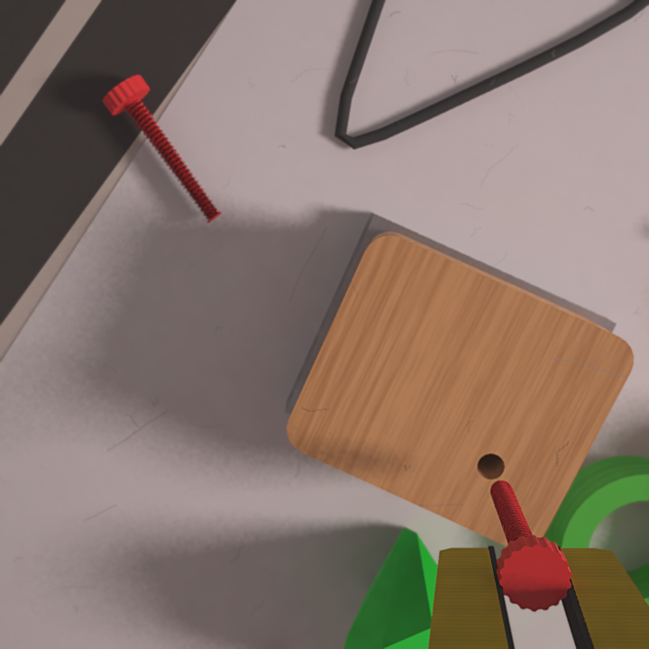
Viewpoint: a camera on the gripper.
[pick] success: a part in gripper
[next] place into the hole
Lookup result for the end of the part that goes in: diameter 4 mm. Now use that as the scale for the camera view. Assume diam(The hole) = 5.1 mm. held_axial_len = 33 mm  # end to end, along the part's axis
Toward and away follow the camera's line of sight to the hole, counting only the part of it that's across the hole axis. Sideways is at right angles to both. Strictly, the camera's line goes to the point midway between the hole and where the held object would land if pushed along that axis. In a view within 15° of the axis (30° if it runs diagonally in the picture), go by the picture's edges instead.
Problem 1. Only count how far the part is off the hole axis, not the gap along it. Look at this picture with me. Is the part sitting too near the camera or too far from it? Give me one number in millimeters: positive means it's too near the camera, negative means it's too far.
-1.3 mm
